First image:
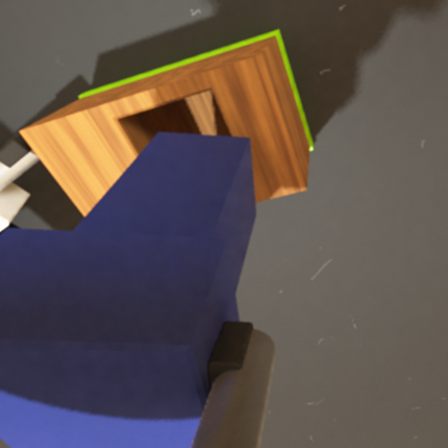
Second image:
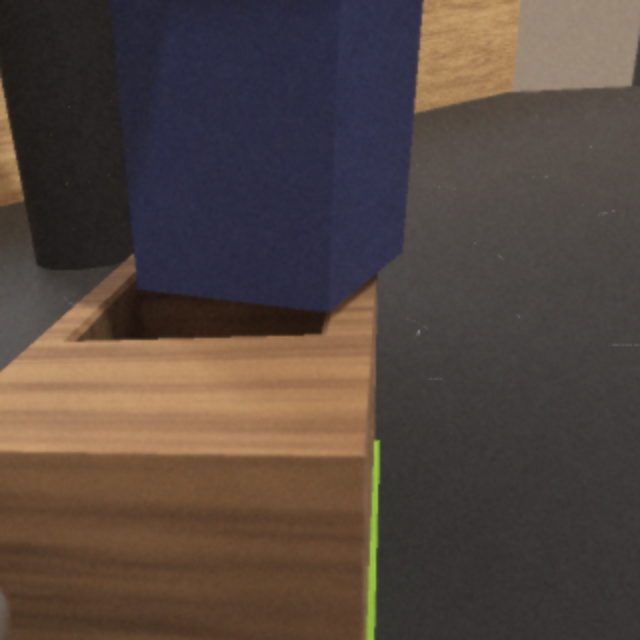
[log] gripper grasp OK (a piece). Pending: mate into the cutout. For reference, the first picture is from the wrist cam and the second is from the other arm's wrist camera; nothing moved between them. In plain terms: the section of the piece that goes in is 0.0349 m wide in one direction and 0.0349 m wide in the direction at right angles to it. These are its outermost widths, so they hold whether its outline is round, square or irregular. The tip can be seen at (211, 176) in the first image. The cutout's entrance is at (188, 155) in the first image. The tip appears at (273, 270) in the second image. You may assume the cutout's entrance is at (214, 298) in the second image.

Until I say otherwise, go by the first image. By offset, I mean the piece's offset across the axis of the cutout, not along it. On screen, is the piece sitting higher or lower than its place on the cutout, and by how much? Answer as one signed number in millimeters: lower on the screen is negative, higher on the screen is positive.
-7.8 mm

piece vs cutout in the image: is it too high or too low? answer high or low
low

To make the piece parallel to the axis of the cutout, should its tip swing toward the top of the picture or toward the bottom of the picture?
Down

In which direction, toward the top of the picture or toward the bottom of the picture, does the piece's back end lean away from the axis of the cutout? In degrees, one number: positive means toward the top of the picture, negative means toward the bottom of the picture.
-3

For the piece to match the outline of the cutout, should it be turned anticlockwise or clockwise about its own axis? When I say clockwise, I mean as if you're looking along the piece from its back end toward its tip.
Anticlockwise

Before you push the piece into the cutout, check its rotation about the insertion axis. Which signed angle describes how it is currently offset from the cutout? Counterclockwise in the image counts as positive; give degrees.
-18°

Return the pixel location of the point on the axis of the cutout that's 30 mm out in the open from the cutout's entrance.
(164, 188)

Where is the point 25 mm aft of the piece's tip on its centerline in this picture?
(195, 208)

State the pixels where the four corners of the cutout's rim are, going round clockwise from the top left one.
(115, 119), (210, 90), (252, 187), (169, 209)

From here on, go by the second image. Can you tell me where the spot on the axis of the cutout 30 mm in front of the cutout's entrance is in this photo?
(198, 111)

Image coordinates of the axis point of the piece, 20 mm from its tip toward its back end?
(273, 148)

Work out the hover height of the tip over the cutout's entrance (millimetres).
2.8

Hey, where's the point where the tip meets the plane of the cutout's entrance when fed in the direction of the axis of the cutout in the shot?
(274, 285)

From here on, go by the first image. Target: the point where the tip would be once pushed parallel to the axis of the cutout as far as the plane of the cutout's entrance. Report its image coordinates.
(212, 173)
